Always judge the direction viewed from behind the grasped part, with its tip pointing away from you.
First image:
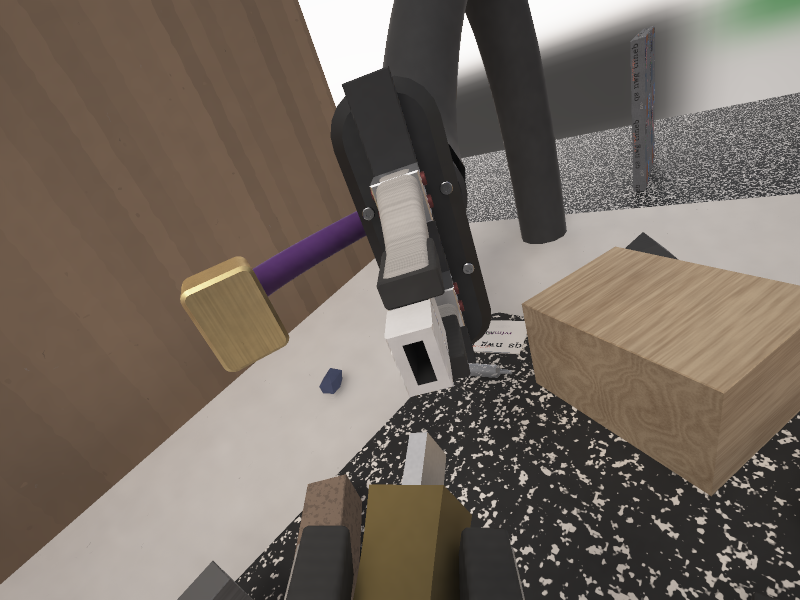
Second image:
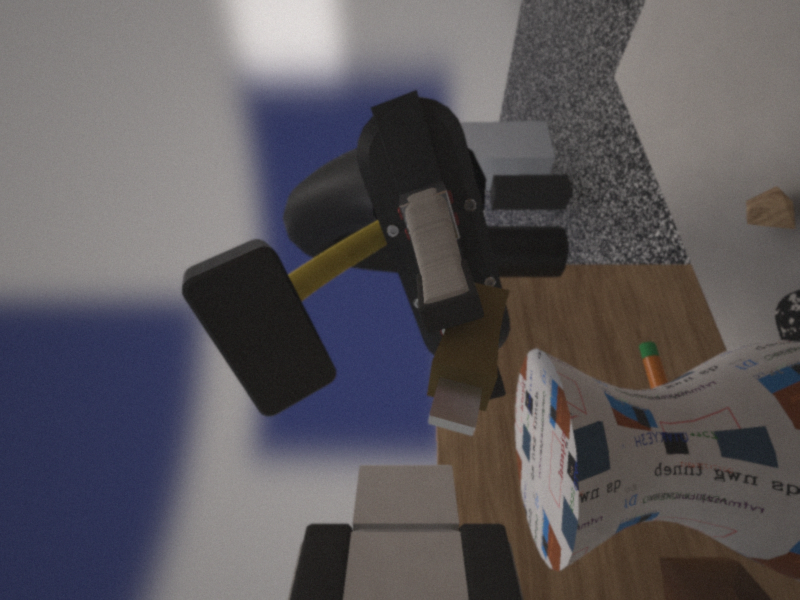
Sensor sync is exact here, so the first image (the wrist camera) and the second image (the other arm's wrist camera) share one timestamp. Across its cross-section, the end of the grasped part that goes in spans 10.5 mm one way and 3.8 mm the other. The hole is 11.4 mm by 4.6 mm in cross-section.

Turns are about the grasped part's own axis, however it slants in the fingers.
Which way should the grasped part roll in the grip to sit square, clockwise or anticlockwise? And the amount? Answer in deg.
clockwise, 25°
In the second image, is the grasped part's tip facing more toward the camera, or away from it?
toward
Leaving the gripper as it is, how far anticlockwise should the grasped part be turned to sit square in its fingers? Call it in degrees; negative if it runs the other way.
-25
